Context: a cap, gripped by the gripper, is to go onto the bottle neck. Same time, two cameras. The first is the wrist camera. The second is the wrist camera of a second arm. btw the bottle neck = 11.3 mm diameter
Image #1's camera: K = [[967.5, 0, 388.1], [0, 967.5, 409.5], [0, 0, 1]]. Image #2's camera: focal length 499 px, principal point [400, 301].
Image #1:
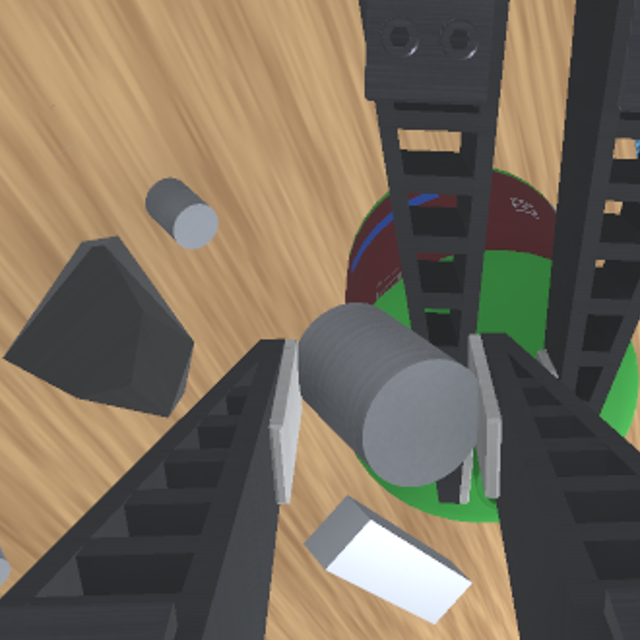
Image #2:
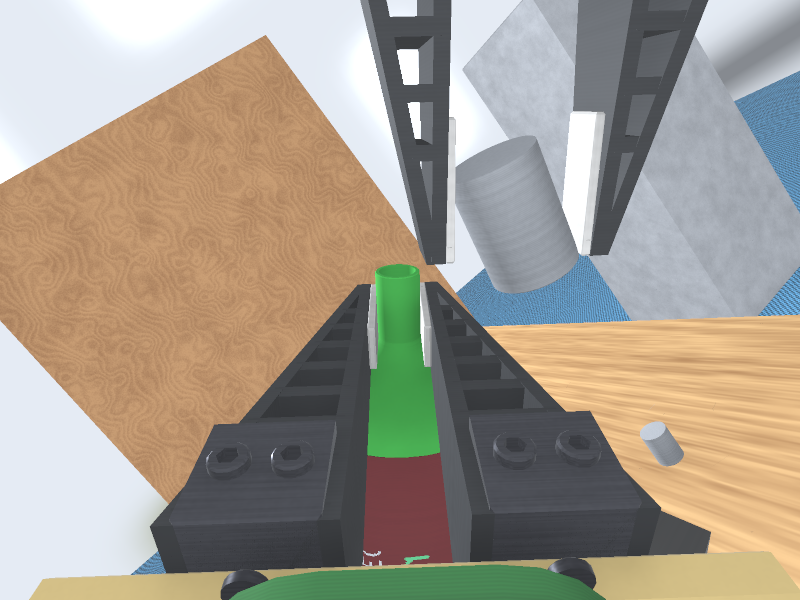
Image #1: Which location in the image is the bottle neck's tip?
[509, 484]
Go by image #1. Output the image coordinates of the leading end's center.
[348, 359]
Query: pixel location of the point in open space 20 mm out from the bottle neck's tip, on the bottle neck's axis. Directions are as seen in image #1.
[527, 555]
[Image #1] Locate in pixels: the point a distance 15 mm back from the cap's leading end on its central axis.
[394, 398]
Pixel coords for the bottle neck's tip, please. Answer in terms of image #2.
[397, 270]
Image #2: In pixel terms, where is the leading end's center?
[534, 268]
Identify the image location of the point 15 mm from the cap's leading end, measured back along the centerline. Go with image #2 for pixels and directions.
[507, 202]
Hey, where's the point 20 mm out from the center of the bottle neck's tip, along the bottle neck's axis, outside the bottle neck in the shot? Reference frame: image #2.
[394, 191]
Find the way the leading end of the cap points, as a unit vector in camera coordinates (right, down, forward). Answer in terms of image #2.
[0.45, 0.80, 0.39]
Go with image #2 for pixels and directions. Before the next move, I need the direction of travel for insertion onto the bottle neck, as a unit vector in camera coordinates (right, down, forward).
[0.03, 0.93, 0.38]
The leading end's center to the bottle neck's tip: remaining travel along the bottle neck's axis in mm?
8 mm
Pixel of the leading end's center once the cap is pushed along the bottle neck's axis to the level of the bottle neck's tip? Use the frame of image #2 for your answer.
[532, 305]
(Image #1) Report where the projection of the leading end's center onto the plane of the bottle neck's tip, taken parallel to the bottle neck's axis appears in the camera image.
[349, 338]
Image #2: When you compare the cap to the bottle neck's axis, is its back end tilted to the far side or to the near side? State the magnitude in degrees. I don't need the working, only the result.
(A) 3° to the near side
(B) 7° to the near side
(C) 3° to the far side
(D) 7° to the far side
B
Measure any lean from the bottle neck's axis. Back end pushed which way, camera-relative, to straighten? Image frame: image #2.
Away from the camera.
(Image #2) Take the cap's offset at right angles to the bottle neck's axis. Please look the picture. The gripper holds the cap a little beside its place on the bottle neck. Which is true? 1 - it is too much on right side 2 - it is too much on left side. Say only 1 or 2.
1
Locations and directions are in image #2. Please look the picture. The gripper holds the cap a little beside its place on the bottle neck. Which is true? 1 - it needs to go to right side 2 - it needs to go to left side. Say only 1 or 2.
2
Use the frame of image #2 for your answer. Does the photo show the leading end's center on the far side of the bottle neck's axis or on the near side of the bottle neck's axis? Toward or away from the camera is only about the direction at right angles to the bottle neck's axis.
near side
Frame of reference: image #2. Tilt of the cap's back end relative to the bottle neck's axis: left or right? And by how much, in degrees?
25° left
